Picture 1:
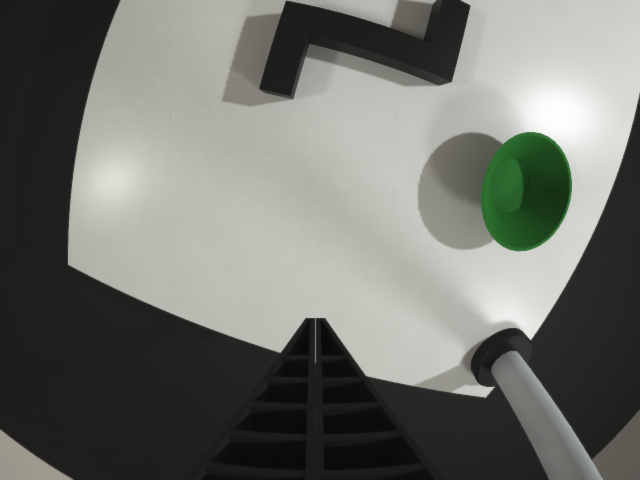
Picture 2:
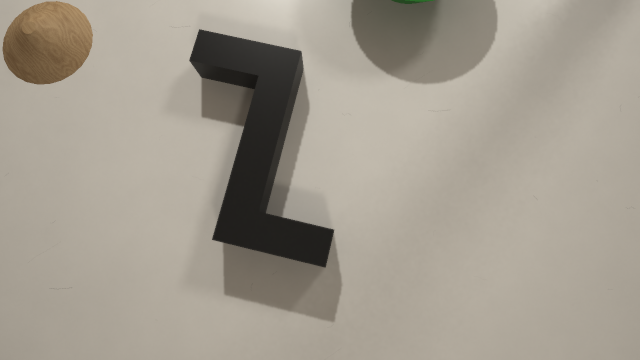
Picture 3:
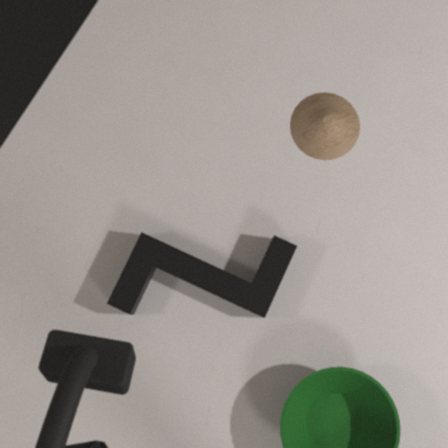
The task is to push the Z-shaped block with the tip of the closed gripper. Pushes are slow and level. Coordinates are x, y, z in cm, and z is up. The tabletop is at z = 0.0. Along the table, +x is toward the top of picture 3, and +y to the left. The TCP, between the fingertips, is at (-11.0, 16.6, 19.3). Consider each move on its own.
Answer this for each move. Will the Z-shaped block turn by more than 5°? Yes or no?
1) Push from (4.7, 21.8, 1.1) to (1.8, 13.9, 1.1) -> Yes
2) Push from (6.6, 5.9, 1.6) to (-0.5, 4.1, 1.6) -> Yes
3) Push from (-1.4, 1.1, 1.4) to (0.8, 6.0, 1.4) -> No
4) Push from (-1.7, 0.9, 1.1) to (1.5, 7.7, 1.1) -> No
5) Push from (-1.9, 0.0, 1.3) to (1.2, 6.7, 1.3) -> No
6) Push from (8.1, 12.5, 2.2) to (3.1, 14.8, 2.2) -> Yes
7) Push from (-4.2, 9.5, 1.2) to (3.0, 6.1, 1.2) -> Yes
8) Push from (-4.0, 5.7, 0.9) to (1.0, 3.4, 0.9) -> Yes
